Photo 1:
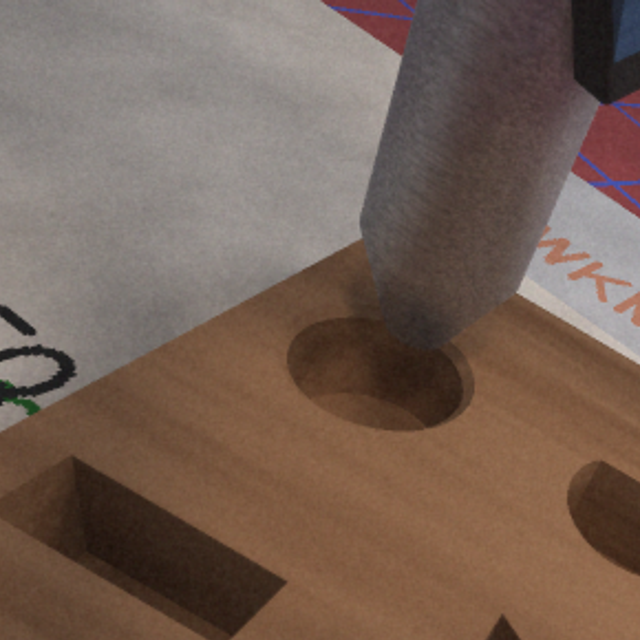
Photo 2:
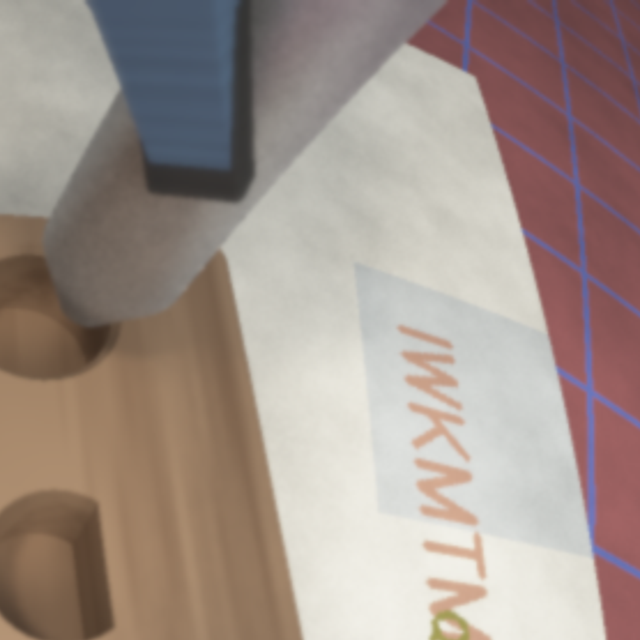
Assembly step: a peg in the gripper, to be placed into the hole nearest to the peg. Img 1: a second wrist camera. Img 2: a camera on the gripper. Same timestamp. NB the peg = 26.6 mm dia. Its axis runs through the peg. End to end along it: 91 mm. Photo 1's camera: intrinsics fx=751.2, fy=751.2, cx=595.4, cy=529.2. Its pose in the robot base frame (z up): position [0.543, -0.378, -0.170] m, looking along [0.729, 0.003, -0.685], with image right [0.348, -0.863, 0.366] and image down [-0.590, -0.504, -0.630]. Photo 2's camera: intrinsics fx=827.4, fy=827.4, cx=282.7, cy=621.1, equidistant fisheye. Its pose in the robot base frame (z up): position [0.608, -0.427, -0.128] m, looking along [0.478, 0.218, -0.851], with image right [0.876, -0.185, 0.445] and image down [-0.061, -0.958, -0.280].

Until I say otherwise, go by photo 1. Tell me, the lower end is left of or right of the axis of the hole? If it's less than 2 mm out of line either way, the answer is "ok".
right
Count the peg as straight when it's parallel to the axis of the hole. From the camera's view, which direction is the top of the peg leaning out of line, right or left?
Right
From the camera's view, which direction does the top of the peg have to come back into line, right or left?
Left
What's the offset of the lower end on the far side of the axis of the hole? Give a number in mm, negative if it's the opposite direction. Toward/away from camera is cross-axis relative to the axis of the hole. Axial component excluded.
6.8
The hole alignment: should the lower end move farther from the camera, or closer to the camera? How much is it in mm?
closer, 6.8 mm
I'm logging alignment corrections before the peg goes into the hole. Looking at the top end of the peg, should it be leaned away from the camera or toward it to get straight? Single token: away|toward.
toward
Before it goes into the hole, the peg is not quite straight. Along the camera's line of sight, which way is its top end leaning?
Away from the camera
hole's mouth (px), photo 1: [380, 363]
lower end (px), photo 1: [415, 330]
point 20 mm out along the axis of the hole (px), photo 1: [402, 260]
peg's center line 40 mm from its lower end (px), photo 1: [496, 98]
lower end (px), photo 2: [85, 303]
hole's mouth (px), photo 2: [38, 307]
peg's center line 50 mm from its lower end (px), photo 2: [209, 119]
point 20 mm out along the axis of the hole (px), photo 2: [64, 238]
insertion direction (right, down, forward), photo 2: [-0.44, 0.28, 0.85]
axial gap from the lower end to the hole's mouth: 3.7 mm
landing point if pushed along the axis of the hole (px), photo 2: [80, 314]
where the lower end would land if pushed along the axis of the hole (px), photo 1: [411, 347]
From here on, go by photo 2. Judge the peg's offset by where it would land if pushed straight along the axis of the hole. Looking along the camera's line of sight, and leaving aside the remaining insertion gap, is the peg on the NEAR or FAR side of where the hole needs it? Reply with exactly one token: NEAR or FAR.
FAR
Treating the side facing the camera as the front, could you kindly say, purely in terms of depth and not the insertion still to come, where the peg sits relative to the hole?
Behind it
